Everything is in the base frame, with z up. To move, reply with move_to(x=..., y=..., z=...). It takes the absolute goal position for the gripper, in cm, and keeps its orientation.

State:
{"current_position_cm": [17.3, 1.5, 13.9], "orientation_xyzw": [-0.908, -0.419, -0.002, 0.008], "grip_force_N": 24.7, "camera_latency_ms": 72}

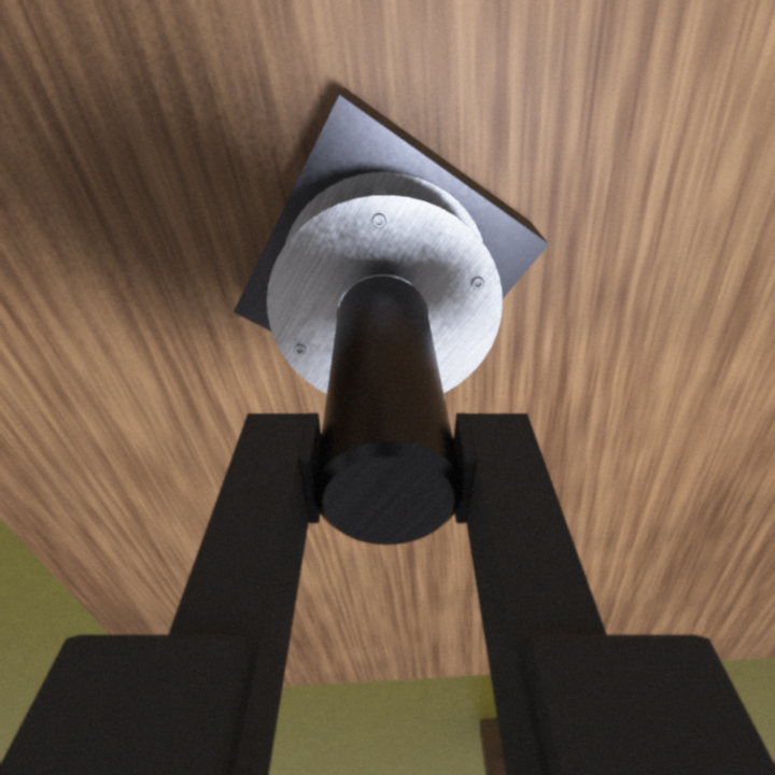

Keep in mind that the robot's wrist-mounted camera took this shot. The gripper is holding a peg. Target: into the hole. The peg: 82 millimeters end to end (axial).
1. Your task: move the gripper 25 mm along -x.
move_to(x=14.8, y=1.5, z=13.9)

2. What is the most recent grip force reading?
24.7 N
